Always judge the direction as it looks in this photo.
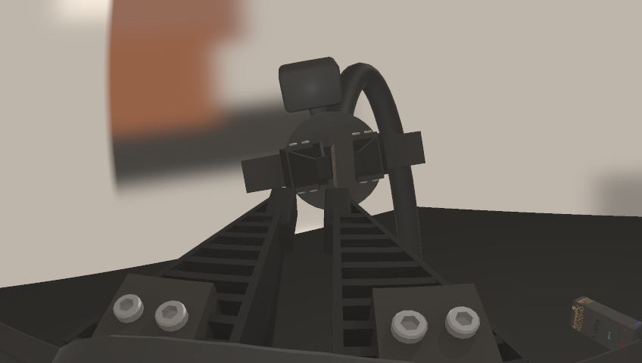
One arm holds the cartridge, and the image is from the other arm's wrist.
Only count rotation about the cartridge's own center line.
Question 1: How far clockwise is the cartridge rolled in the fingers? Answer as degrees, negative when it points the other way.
+6
